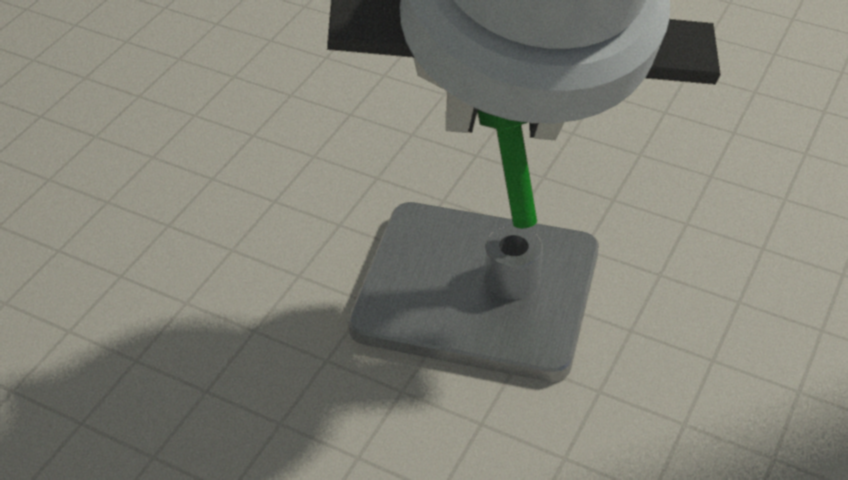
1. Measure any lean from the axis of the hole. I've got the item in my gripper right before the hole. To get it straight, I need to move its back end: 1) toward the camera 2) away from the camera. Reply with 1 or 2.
1

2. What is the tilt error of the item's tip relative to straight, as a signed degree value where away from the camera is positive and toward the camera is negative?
-16°

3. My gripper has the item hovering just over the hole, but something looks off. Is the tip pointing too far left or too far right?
Too far right.

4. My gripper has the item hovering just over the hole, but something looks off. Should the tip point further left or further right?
Further left.

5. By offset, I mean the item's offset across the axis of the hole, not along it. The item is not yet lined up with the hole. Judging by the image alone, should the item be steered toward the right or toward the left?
Toward the left

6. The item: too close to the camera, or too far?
Too far

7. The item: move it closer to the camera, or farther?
Closer

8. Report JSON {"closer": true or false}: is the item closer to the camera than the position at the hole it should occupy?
{"closer": false}
